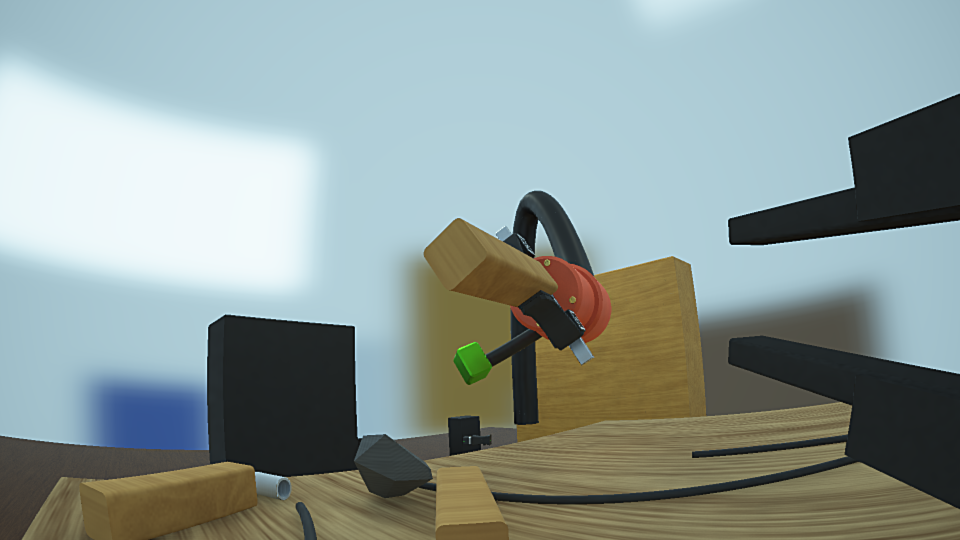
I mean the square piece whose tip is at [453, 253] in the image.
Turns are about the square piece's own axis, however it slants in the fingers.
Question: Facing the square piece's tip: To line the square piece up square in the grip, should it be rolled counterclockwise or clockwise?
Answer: Clockwise

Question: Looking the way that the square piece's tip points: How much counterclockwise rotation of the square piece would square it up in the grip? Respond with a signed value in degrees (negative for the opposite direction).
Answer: 5

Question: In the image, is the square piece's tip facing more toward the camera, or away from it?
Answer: Toward

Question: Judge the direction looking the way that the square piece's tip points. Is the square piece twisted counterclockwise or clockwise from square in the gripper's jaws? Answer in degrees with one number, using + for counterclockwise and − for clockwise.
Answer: -5
